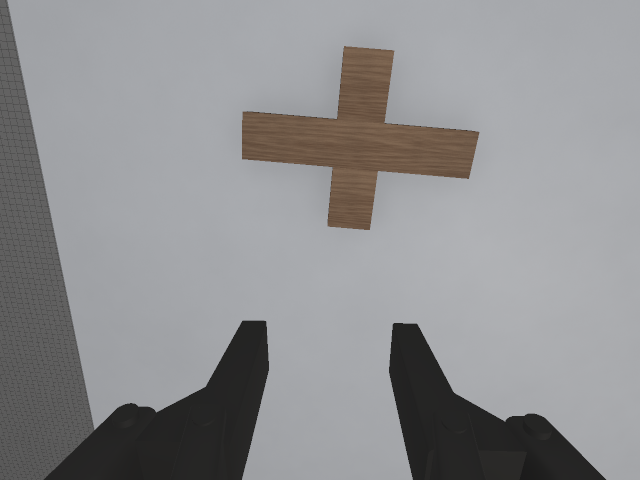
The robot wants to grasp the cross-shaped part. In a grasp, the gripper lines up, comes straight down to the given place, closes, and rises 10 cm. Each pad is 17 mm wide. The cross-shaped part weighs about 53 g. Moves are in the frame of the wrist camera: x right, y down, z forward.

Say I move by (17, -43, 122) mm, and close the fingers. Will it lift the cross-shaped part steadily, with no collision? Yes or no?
No

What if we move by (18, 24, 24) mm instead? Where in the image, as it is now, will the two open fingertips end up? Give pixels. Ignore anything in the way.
(327, 392) and (427, 395)

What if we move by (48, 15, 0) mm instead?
(431, 396) and (555, 399)

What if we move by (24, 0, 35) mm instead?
(342, 319) and (434, 321)

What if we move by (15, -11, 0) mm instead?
(319, 307) and (442, 309)

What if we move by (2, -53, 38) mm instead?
(286, 186) and (376, 187)

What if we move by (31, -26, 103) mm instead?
(347, 249) and (409, 250)

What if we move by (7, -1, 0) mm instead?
(290, 343) and (413, 345)

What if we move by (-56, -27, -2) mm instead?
(71, 256) and (195, 257)
